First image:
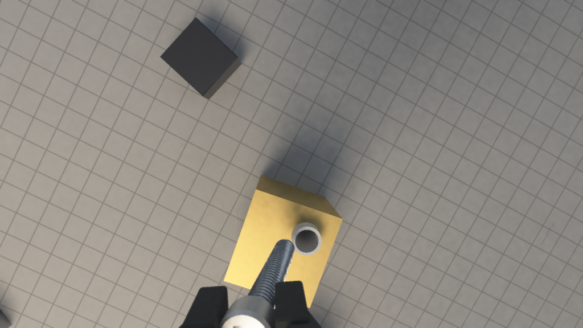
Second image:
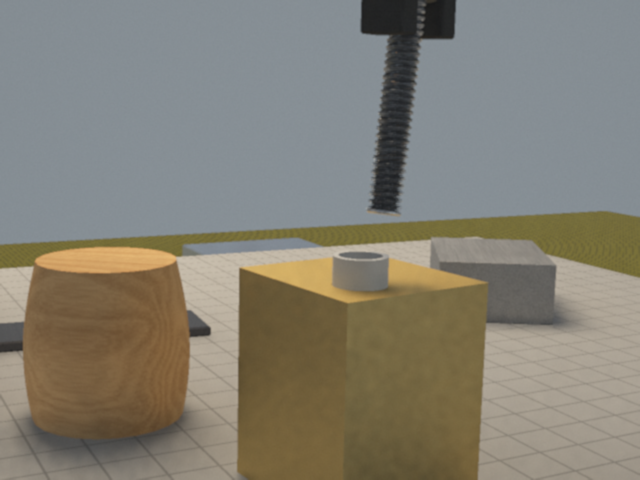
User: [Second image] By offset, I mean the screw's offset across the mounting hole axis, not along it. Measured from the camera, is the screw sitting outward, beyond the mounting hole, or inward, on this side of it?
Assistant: Outward

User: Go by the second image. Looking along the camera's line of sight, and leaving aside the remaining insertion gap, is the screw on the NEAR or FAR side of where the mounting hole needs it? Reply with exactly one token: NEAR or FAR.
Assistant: FAR

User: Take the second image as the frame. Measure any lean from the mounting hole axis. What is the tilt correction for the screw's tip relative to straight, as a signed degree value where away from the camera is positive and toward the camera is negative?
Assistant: +10°

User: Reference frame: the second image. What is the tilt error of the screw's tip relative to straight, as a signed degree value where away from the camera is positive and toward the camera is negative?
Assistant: -10°

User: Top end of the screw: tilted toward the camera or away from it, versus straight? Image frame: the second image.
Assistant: Away

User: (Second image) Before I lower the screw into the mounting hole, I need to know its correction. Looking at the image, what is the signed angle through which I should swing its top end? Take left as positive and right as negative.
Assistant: 5°

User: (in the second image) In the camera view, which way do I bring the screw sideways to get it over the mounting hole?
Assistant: To the left
